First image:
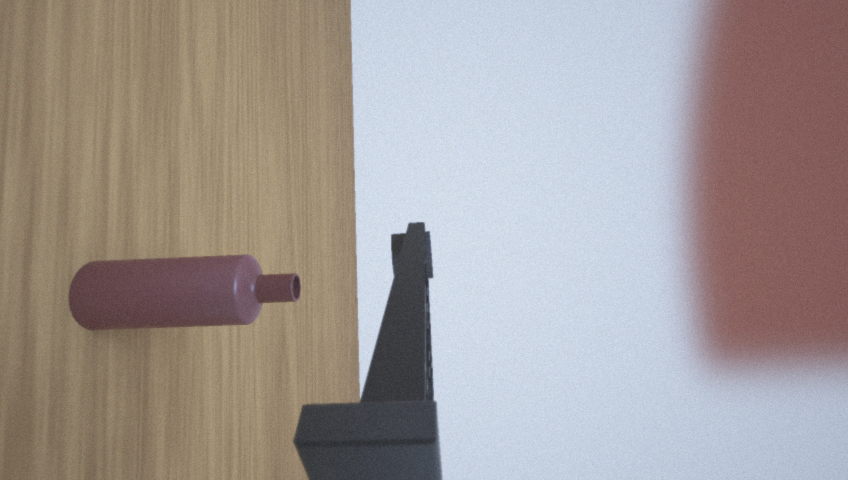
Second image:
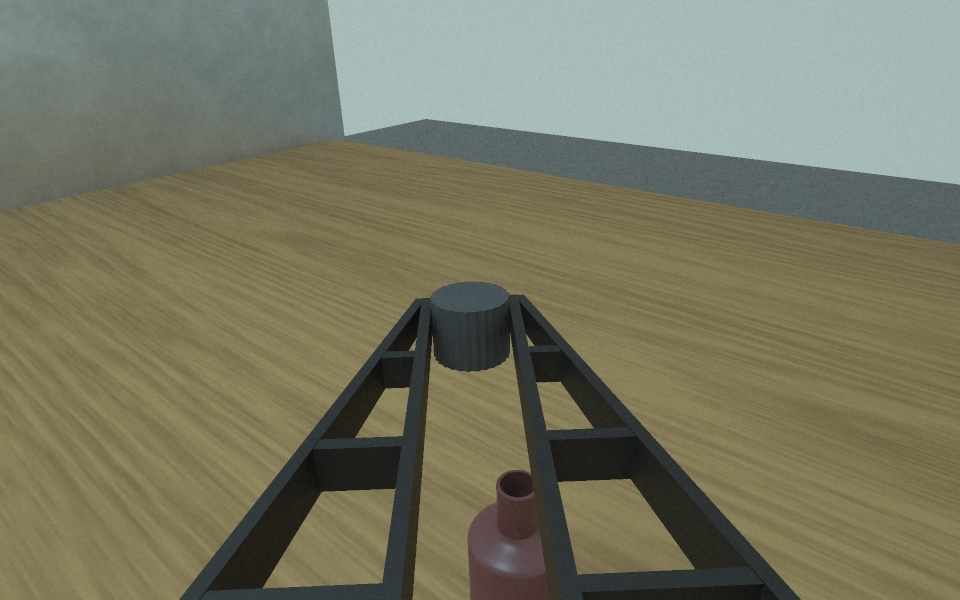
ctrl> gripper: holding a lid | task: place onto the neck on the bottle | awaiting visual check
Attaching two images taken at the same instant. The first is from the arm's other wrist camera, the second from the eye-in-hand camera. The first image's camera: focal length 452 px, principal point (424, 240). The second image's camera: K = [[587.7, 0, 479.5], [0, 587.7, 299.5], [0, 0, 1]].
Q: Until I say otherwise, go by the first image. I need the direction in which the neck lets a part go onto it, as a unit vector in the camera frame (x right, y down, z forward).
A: [-1.00, 0.04, 0.05]

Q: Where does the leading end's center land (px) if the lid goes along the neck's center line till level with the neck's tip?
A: (291, 261)

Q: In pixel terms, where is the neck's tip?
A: (296, 287)

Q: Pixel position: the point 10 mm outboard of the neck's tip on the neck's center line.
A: (320, 286)

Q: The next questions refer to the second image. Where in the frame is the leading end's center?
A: (472, 352)

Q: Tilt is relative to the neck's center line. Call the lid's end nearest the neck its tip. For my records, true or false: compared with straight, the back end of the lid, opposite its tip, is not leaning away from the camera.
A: False

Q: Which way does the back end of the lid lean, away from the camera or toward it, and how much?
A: Away from the camera, 3 degrees.

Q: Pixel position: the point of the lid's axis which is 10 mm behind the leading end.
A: (470, 315)

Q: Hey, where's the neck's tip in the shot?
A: (517, 484)

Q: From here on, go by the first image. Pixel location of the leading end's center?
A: (393, 257)

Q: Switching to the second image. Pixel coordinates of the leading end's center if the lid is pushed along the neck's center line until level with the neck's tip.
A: (476, 478)

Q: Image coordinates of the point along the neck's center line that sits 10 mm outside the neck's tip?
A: (517, 455)

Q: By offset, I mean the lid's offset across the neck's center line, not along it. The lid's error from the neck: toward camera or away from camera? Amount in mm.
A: Away from camera, 2.4 mm.

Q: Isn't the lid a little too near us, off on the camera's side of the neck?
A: No

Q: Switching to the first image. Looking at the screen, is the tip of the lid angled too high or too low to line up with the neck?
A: Too low

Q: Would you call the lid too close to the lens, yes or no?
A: Yes
